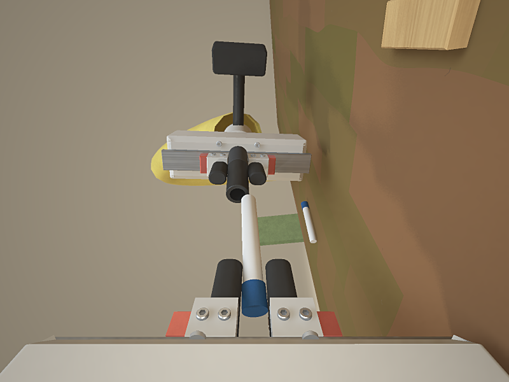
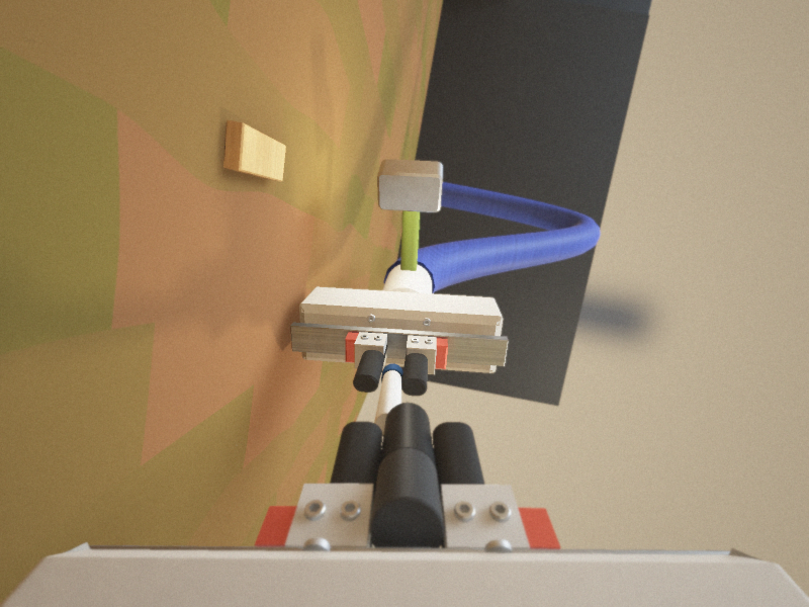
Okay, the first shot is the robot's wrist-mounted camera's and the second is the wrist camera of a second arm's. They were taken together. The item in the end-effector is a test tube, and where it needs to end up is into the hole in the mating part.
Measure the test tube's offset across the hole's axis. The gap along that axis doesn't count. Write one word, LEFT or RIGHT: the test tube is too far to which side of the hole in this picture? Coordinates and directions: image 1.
RIGHT
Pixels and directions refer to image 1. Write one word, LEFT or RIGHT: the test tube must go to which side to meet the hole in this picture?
LEFT
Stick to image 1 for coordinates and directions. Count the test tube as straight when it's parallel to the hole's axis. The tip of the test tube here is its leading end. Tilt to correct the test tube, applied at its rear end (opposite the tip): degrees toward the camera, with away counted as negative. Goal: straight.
2°
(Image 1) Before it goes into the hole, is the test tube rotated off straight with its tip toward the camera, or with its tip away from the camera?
It's rotated with its tip toward the camera.
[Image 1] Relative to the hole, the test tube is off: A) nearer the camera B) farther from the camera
B
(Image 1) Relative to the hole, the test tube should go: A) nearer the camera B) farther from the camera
A
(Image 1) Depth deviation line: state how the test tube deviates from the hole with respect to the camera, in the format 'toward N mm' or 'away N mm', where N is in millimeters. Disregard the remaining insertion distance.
away 2.1 mm
